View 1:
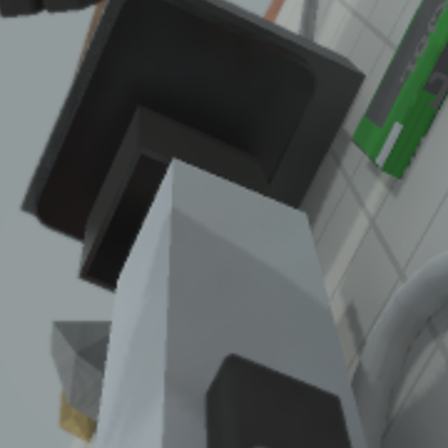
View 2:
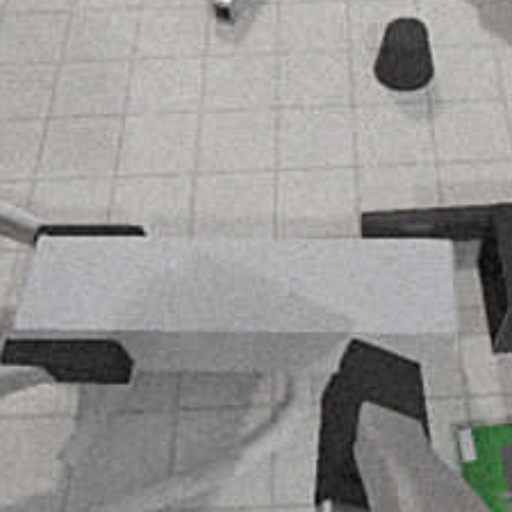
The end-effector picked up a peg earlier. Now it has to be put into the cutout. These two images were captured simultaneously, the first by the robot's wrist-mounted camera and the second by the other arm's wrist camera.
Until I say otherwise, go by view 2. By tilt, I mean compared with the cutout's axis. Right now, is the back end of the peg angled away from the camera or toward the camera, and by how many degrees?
Away from the camera, 2 degrees
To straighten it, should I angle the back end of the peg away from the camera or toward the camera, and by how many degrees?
Toward the camera, 2 degrees
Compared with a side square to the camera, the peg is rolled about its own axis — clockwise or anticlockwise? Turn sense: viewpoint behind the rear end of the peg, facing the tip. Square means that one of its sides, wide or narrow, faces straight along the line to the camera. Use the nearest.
anticlockwise
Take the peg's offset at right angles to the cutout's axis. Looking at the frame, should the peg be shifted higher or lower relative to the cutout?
Higher
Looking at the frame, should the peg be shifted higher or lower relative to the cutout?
Higher
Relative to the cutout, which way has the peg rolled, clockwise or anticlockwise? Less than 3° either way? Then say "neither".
neither
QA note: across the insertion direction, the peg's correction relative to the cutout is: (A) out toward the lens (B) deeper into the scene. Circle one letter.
A
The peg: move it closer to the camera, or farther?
Closer
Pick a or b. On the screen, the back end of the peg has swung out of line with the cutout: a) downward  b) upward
b
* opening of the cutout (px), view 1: [176, 242]
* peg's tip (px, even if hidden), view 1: [210, 245]
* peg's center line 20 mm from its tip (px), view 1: [212, 287]
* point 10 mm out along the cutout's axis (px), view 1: [177, 257]
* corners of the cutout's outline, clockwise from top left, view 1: [141, 153], [267, 209], [209, 326], [85, 274]
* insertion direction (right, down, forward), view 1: [-0.03, -0.35, 0.94]
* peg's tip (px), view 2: [451, 308]
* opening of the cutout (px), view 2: [491, 281]
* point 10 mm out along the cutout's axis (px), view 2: [456, 283]
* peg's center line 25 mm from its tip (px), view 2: [362, 307]
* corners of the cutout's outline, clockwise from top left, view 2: [491, 210], [509, 305], [492, 348], [476, 261]
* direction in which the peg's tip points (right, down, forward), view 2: [1.00, 0.01, -0.02]
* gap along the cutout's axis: 11.6 mm
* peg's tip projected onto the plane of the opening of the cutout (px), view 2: [492, 305]
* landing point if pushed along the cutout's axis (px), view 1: [207, 228]
